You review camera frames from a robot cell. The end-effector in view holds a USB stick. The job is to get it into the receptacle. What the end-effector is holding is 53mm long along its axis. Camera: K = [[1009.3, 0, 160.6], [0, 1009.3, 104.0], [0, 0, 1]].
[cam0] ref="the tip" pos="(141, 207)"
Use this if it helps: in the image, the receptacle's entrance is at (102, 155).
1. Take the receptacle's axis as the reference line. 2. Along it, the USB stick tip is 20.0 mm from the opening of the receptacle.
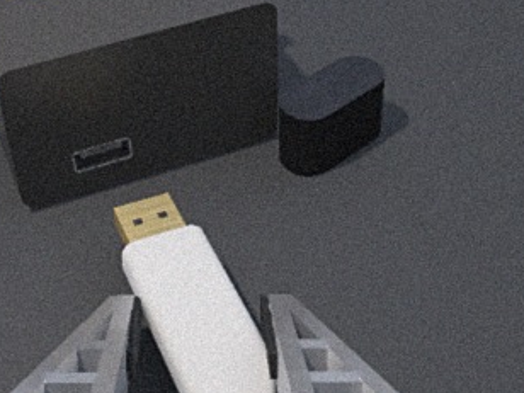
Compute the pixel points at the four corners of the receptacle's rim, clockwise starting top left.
(73, 154), (128, 138), (130, 156), (76, 171)
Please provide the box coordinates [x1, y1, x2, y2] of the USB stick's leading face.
[113, 192, 168, 223]
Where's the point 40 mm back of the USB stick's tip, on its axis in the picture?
(216, 356)
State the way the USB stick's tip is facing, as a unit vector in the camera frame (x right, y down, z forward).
[-0.35, -0.59, 0.73]
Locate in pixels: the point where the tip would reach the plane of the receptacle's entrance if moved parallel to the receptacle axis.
(112, 150)
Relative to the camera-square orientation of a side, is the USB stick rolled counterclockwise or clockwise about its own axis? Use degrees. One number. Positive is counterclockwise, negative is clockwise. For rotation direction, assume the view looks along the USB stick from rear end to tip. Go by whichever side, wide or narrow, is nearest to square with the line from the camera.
-16.5
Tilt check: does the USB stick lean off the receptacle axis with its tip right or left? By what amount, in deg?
0.0°
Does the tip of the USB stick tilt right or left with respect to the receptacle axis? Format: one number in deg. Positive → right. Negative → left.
0.0
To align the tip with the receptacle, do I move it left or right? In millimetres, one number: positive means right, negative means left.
-2.4
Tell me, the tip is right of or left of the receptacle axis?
right
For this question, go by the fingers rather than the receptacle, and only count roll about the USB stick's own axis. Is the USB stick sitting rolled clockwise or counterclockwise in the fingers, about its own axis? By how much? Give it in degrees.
clockwise, 0.4°
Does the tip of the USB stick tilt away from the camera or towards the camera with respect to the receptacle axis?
towards
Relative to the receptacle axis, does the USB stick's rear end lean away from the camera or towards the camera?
away
